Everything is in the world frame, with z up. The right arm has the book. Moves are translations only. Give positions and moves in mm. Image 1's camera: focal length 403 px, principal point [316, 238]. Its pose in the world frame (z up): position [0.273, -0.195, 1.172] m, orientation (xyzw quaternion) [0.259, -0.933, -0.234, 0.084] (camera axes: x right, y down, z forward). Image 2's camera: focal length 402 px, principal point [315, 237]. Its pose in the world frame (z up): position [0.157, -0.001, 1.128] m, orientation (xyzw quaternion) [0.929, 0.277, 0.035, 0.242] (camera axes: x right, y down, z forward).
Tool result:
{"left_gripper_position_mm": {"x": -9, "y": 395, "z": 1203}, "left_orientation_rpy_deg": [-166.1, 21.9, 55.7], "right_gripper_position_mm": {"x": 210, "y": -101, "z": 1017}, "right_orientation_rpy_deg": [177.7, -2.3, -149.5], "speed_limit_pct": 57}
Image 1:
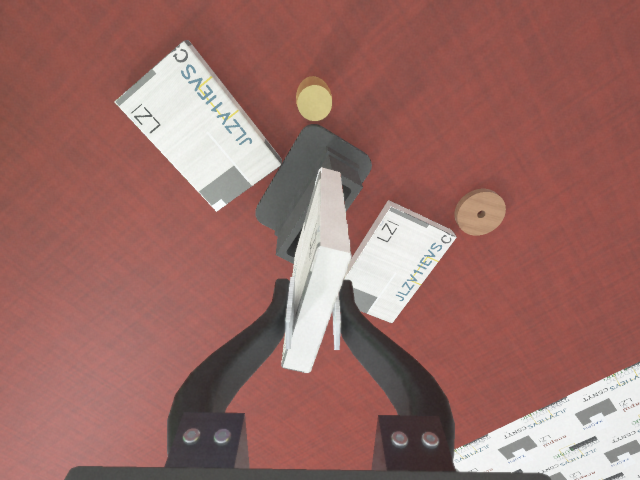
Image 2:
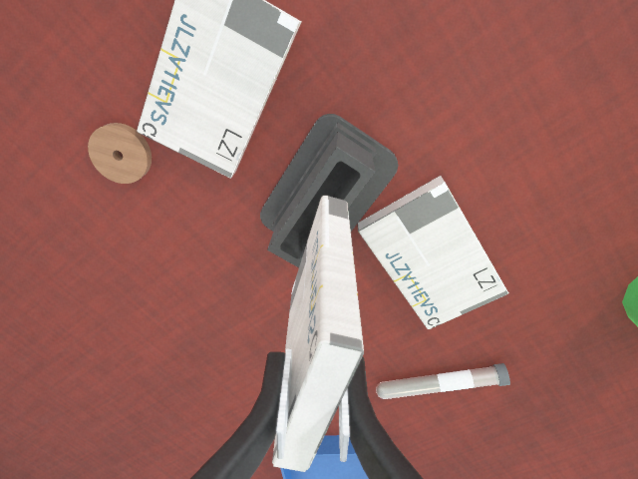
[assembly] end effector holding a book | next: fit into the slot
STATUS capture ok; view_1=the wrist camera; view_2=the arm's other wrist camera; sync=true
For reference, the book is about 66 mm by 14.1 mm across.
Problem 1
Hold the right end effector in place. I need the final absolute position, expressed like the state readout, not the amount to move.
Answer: {"x": 210, "y": -101, "z": 1017}
